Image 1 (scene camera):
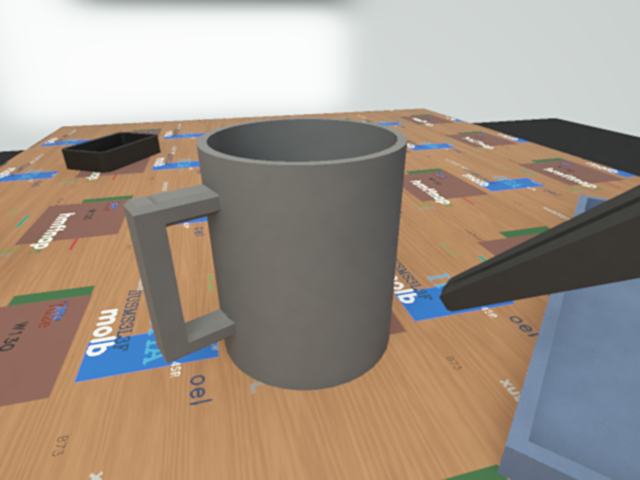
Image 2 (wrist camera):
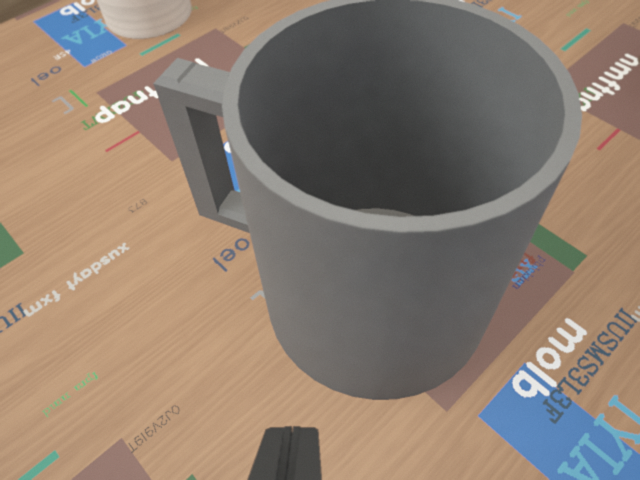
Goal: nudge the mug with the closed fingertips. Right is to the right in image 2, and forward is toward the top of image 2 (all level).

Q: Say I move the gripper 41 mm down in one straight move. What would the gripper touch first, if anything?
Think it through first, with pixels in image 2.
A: Path of the gripper's tip: (292, 436) to (303, 477)
Height above the table: 55 mm to 14 mm
Nothing is in the way.
Answer: Nothing

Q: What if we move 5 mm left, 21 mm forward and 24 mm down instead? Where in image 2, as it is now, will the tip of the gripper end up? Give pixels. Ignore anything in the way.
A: (281, 381)

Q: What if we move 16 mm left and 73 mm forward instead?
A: (245, 180)

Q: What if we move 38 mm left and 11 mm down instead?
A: (134, 451)

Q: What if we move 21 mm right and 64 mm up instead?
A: (434, 281)

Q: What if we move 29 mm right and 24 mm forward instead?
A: (418, 330)

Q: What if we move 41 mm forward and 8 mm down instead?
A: (299, 289)
